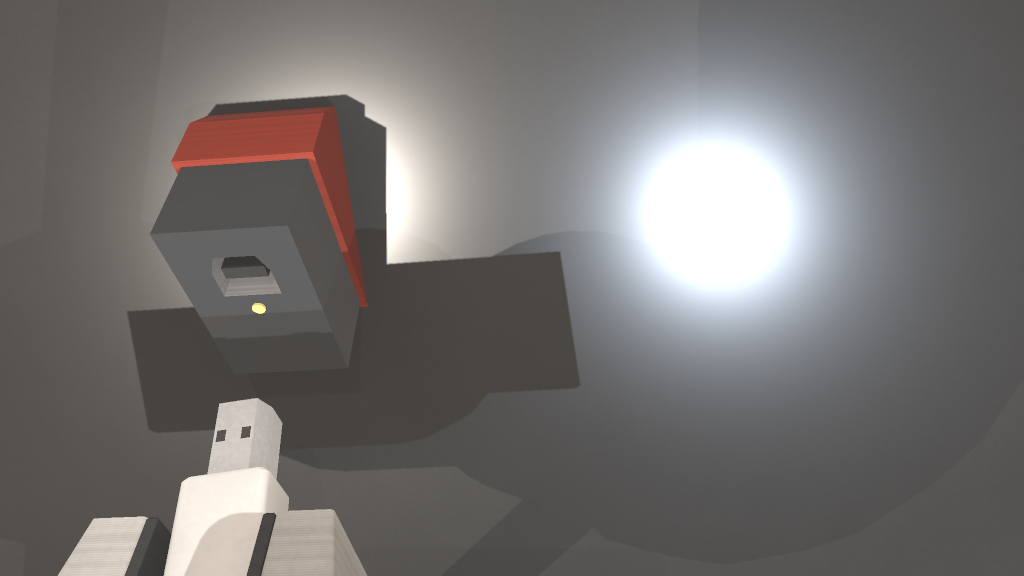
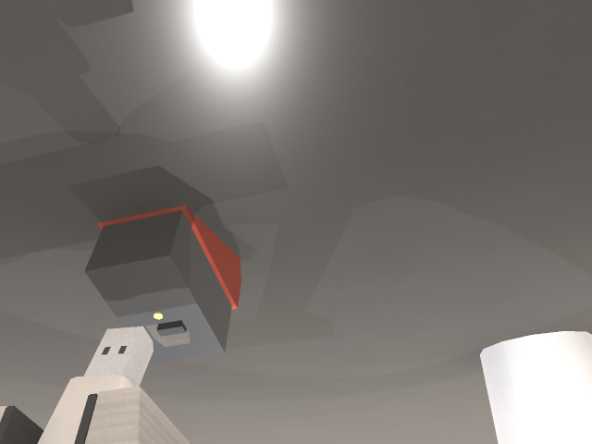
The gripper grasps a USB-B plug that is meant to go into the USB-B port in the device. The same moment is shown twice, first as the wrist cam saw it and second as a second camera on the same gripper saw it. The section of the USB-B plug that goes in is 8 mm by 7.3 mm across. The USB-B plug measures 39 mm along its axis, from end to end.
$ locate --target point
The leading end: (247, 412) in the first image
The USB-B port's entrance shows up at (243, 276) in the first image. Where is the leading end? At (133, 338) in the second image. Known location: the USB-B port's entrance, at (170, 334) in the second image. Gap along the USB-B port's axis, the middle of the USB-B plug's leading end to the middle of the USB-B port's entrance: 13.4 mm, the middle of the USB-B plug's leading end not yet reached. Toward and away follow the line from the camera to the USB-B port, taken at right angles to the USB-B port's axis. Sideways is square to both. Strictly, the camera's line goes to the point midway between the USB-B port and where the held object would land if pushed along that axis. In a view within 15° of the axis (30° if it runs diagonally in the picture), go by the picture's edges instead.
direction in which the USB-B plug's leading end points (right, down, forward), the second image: [0.15, -0.64, 0.75]
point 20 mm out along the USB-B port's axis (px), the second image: (151, 411)
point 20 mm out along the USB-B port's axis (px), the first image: (205, 391)

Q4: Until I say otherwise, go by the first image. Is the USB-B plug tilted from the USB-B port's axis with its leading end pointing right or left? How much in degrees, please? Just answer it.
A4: left, 6°

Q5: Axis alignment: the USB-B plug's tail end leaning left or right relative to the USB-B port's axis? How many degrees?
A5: right, 6°
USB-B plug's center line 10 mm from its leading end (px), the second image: (114, 381)
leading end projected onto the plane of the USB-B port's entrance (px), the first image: (267, 341)
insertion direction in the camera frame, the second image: [0.03, -0.65, 0.76]
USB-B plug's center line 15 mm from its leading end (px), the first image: (234, 507)

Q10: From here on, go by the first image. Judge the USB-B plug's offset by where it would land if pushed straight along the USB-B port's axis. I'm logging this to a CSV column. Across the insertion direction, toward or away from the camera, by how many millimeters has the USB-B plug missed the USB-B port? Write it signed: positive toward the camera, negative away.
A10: -14

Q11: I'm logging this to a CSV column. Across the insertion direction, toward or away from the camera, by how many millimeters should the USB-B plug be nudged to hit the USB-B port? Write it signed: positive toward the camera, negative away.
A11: 14

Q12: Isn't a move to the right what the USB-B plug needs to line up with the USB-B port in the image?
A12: No

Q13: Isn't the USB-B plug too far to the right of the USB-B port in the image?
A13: Yes
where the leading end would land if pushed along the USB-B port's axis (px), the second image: (148, 289)

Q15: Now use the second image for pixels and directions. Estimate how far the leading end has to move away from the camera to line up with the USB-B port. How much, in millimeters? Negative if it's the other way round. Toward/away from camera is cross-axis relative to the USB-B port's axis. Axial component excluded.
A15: +13

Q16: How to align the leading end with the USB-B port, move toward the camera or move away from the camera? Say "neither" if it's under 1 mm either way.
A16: away

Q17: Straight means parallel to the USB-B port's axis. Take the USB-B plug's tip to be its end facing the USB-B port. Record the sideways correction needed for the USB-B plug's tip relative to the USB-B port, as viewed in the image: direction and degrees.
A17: Left, 6°

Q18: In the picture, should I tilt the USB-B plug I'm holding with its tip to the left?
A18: Yes
